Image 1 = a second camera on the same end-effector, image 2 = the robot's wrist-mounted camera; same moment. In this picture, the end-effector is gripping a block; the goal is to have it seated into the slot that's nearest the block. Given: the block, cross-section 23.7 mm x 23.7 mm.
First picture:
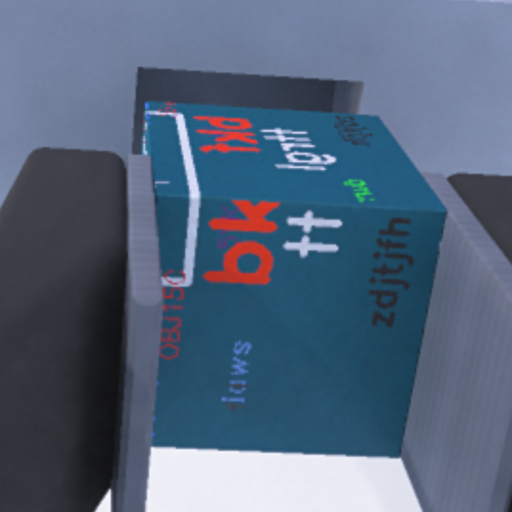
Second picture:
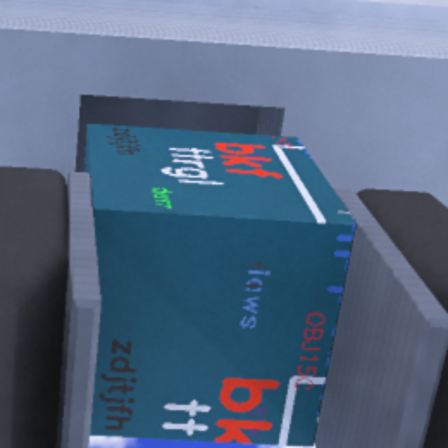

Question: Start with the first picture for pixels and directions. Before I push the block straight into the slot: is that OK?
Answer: Yes. It's lined up and straight, so push it straight in.

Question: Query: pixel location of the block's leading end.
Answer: [249, 217]

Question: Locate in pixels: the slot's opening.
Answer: [239, 183]

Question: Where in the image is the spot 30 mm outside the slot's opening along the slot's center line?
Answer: [270, 291]

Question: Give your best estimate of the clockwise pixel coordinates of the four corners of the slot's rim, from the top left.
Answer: [137, 66], [364, 81], [332, 289], [122, 277]

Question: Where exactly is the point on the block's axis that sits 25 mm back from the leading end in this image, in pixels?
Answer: [280, 320]

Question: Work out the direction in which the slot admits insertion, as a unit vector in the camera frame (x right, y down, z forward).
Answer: [-0.03, -0.44, 0.90]

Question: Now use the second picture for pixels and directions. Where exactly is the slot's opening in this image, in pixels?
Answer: [172, 199]

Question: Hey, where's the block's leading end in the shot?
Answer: [181, 229]

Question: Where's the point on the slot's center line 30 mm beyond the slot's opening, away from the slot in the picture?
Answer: [200, 297]

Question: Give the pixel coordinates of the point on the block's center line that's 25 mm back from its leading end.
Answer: [206, 322]

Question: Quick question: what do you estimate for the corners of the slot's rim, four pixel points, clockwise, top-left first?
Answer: [80, 94], [285, 107], [256, 294], [67, 283]

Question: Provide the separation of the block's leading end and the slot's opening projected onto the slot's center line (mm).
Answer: 10.9 mm

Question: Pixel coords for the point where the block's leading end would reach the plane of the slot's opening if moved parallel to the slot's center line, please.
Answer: [172, 198]

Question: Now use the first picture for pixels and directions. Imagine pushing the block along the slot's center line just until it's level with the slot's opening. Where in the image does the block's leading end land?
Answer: [239, 183]

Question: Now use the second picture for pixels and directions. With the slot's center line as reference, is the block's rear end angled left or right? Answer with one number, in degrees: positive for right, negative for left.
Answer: 0
